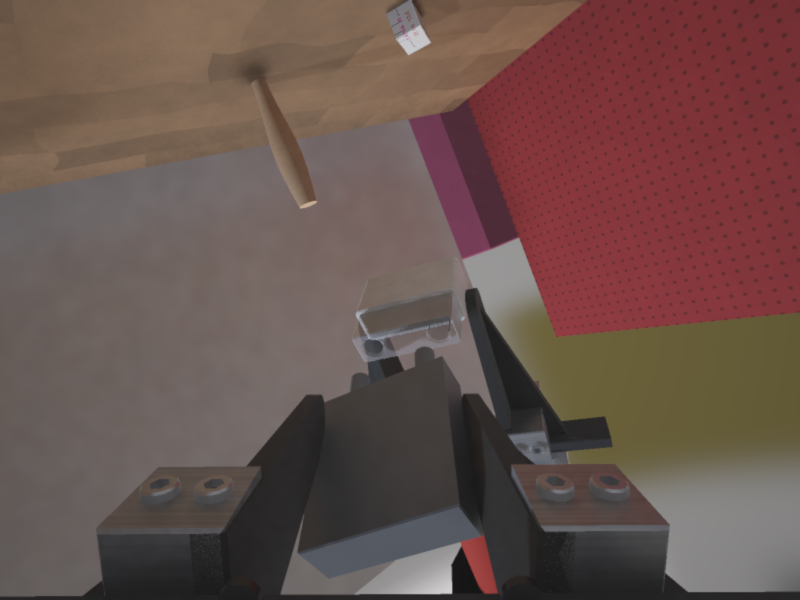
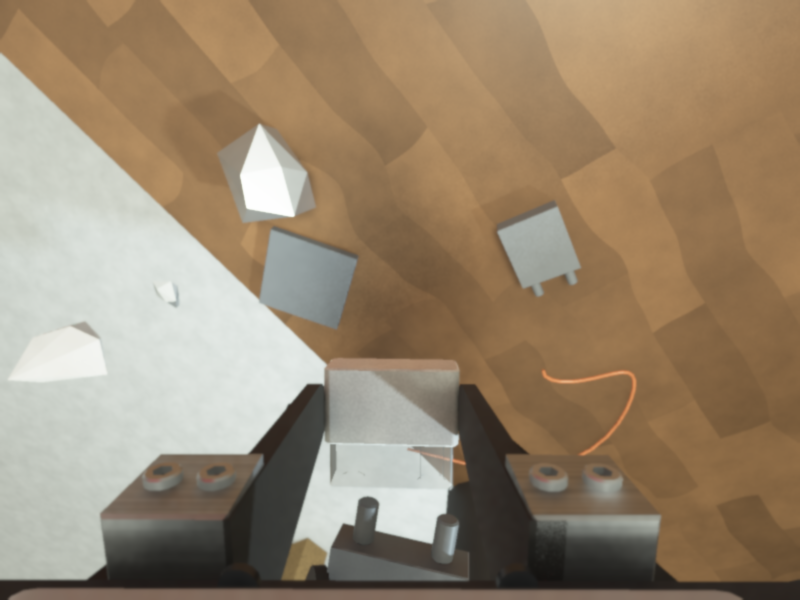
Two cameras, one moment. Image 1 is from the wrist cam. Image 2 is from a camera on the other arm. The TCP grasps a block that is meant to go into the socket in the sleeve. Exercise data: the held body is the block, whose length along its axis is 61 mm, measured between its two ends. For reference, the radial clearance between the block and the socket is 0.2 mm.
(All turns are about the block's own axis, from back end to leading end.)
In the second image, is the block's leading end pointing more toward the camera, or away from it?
Toward
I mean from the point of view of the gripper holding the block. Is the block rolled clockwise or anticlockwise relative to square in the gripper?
Anticlockwise
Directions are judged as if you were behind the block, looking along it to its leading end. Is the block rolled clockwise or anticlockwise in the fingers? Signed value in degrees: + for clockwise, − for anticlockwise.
-27
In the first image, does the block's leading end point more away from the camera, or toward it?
Away
